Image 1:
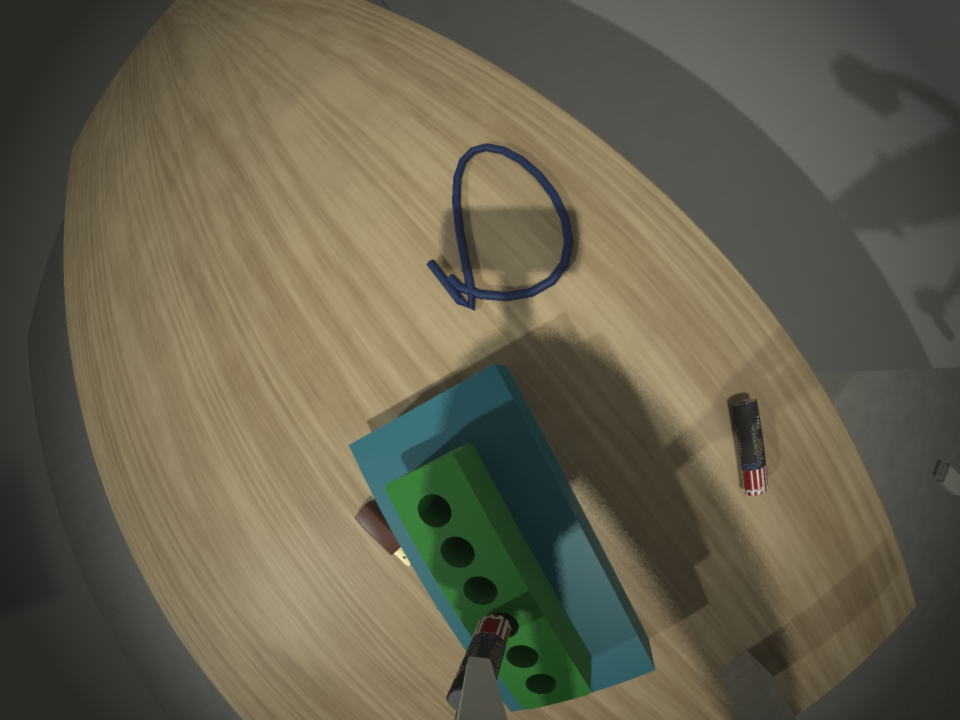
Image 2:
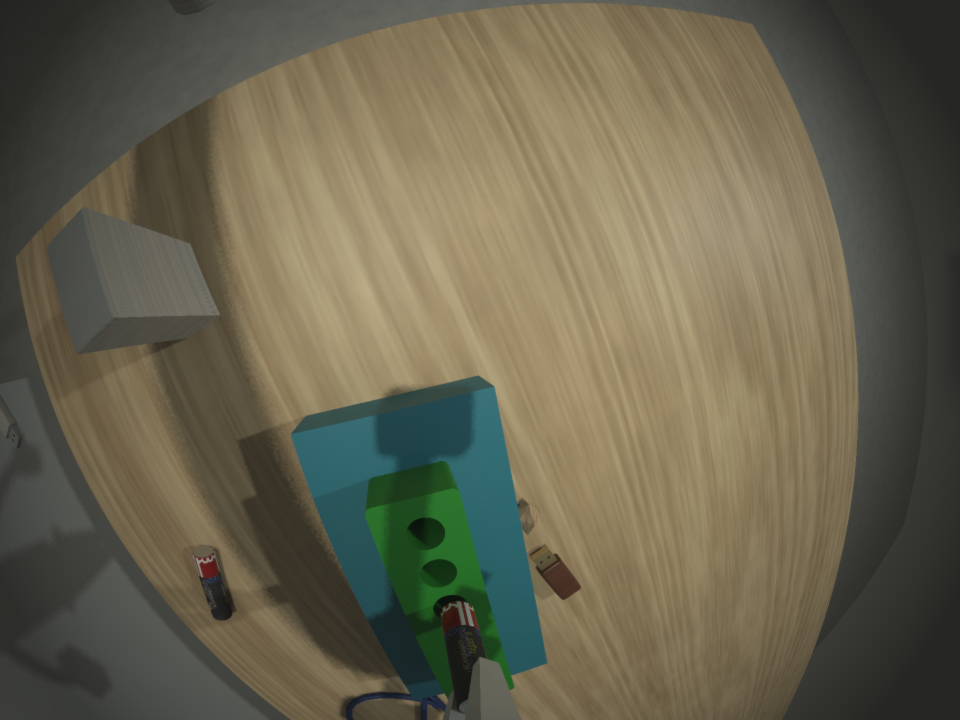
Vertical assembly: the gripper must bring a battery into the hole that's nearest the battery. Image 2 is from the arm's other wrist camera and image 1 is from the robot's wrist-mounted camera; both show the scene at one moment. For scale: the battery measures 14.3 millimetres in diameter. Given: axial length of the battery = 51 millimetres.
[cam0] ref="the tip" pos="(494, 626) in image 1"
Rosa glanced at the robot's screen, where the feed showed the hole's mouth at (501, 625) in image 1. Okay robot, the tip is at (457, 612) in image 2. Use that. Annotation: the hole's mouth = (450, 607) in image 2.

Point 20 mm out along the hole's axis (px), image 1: (491, 652)
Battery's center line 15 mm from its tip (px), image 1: (488, 646)
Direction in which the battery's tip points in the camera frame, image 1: [0.21, 0.08, 0.98]
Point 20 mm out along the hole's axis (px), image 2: (459, 639)
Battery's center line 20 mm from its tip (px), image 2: (464, 645)
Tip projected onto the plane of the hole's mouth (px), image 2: (456, 609)
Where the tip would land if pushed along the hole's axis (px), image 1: (495, 623)
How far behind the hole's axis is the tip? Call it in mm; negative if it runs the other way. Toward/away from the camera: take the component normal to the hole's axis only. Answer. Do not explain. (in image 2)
+1.8
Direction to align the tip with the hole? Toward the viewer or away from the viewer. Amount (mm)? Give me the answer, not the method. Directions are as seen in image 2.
1.8 mm toward
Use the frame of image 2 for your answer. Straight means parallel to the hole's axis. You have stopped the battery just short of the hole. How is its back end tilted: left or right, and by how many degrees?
Left, 2.4°
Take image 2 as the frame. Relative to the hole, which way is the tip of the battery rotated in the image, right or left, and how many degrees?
Right, 2.4 degrees
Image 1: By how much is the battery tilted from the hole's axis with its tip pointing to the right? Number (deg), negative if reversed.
-1.5
